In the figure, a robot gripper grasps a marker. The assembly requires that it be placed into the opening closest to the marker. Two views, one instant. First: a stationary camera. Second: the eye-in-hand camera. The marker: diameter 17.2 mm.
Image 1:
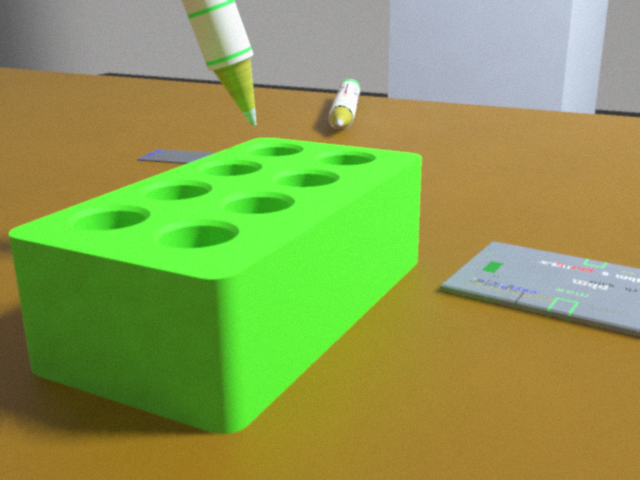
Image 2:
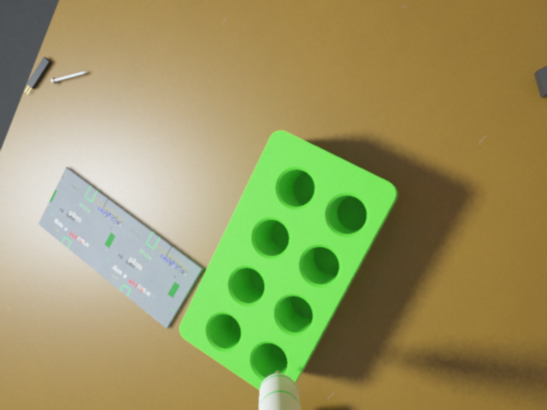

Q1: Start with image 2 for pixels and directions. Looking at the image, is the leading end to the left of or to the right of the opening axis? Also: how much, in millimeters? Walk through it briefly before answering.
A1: Leading end at [277, 372], opening at [269, 361]
Gap along the axis ≈ 9.0 mm
Pushed straight in, it lands at [282, 366]
Its miss has a component of 13.5 px to the right
Scale that way ≈ 1.82 px/mm
Offset = 13.5 / 1.82 = 7.4 mm
Final answer: Right, 7.4 mm
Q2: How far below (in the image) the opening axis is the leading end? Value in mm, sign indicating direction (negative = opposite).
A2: 1.4
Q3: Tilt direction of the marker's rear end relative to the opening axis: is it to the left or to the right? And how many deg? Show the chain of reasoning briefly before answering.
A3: Leading end at [277, 372]
30 mm back along its center line: [279, 397]
If it were straight, that would be at [258, 398]
The difference has a component of 20.0 px to the right
At about 2.19 px/mm, that's 20.0 / 2.19 = 9.1 mm
Its rear end leans asin(9.1 / 30) = 18° that way, so its leading end points to the left
Final answer: Right, 18°
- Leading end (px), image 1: [254, 125]
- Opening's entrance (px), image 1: [274, 149]
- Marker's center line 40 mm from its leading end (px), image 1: [214, 19]
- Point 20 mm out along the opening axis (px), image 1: [272, 95]
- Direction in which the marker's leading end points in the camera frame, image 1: [0.32, 0.88, 0.35]
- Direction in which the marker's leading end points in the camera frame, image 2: [0.00, 0.00, 1.00]
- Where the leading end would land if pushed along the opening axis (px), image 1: [255, 148]
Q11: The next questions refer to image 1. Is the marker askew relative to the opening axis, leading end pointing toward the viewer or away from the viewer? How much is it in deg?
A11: 0°
